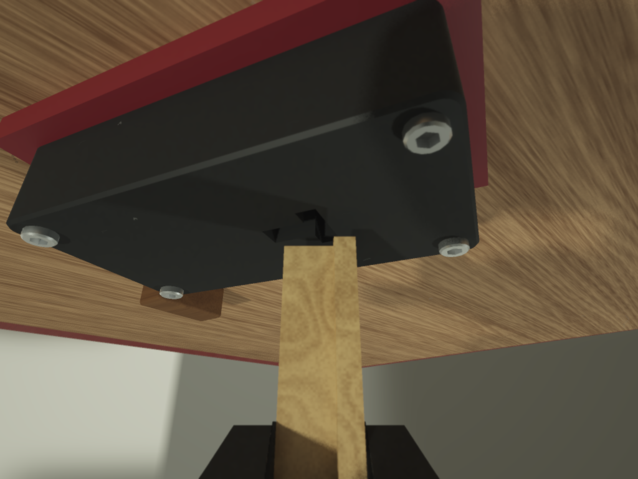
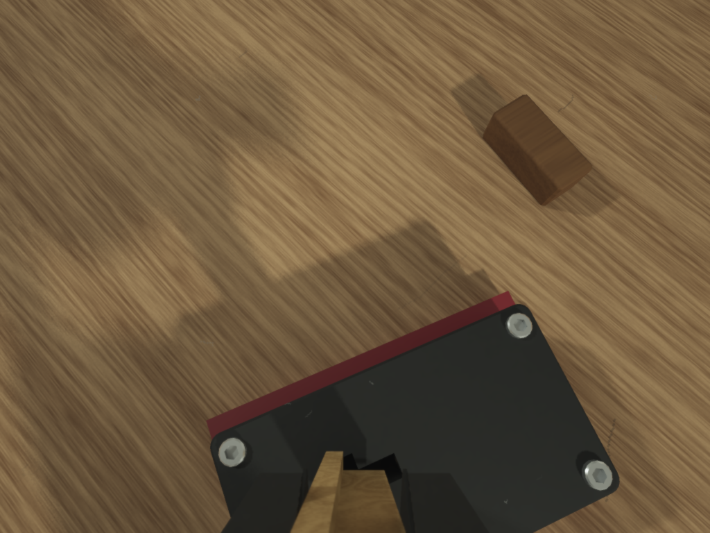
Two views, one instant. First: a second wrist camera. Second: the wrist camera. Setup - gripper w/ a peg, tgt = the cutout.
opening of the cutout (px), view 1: [298, 231]
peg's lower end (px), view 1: [318, 251]
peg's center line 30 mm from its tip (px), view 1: [318, 415]
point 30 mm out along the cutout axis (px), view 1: [293, 384]
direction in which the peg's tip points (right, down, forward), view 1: [0.00, -0.89, 0.45]
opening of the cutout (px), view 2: [373, 477]
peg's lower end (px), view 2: [355, 483]
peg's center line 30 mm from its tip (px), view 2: [355, 524]
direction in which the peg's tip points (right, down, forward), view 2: [0.00, 0.27, 0.96]
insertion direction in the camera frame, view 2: [0.00, 0.27, 0.96]
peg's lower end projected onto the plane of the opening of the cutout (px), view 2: [355, 478]
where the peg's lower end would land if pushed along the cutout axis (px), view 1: [318, 230]

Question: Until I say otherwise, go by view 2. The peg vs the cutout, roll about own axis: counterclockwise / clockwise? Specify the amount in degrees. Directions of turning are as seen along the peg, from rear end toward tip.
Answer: clockwise, 23°

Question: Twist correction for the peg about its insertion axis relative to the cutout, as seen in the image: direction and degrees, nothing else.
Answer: counterclockwise 23°

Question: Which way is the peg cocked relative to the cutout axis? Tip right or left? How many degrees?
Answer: 0°

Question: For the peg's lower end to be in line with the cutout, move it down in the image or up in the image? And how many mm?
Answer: up, 0.4 mm

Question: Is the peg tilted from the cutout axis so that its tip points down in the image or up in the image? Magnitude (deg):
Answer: 0°

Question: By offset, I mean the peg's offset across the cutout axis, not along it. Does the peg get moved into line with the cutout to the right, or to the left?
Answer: right

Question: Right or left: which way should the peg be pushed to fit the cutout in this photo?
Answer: It should be pushed to the right.

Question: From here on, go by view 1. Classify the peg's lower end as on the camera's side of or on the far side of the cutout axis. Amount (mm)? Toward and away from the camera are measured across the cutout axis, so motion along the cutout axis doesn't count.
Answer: camera's side, 0.5 mm
